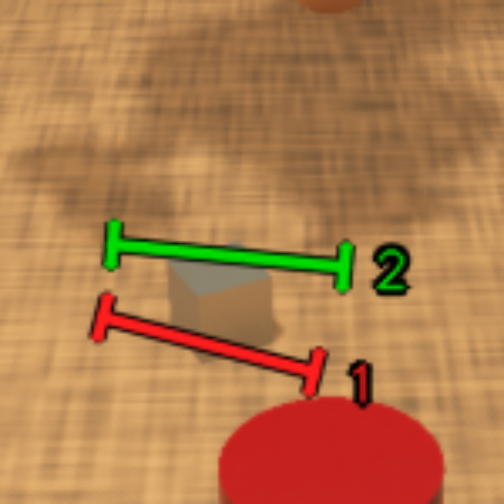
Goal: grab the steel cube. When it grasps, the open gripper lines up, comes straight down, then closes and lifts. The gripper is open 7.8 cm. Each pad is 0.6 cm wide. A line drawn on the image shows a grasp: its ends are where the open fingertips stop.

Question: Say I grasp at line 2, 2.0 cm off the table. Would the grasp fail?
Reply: Yes.
